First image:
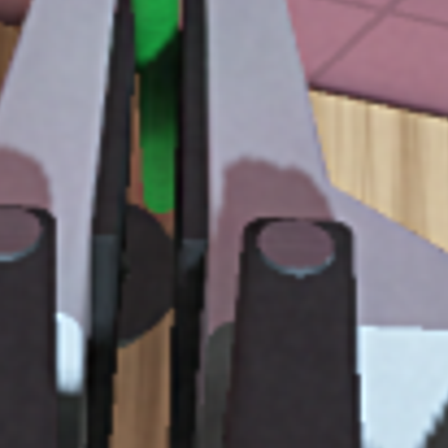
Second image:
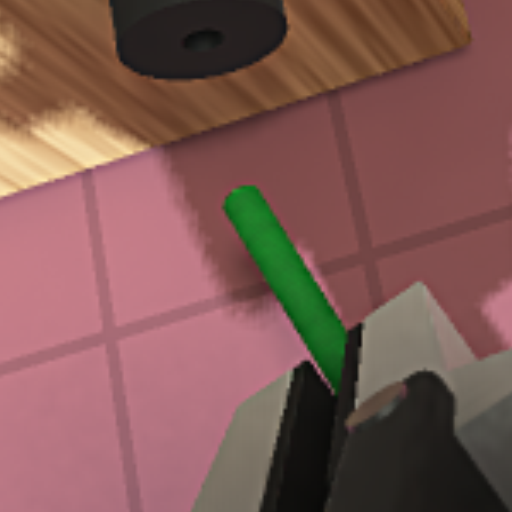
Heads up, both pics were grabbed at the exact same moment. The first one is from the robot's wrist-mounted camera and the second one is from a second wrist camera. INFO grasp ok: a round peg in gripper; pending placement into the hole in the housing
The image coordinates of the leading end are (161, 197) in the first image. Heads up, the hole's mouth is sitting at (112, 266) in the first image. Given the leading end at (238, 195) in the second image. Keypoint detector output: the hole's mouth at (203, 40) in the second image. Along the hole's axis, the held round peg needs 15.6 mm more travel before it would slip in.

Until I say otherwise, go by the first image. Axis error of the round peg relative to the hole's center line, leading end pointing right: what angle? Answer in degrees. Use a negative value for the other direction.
20

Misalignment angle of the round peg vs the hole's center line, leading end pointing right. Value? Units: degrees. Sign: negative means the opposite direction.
20

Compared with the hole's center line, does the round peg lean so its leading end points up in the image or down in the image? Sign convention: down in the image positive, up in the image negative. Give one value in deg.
1

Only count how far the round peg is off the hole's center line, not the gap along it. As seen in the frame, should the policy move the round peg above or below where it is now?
Below

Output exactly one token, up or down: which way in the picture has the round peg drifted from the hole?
up
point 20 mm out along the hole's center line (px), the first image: (169, 214)
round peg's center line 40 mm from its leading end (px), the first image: (156, 30)
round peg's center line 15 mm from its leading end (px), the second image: (313, 317)
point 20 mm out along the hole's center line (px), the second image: (235, 226)
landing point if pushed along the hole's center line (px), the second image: (213, 54)
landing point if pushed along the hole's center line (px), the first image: (117, 238)

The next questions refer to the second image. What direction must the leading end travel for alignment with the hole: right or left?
left

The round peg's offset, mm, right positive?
0.8 mm
